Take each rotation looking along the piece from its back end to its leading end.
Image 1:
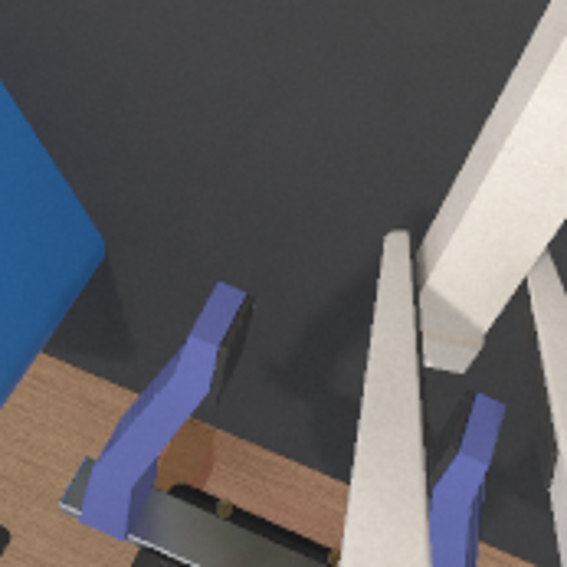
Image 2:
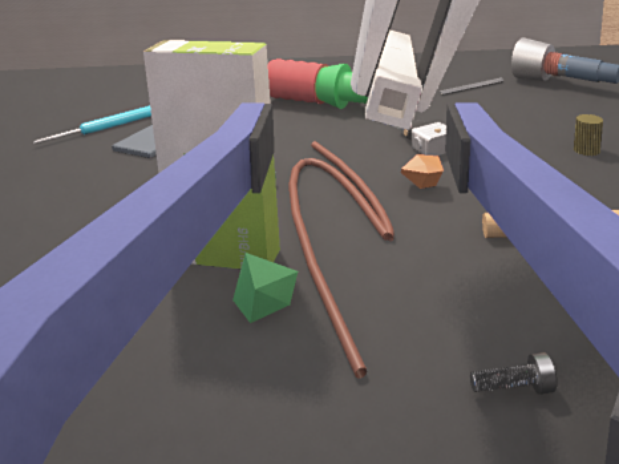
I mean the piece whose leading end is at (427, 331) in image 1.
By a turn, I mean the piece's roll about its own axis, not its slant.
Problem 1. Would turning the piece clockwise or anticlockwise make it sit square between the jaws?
Anticlockwise

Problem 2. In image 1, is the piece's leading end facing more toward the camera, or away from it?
Away

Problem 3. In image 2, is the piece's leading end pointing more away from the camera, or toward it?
Toward

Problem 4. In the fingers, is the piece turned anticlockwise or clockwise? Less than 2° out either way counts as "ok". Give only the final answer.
Clockwise
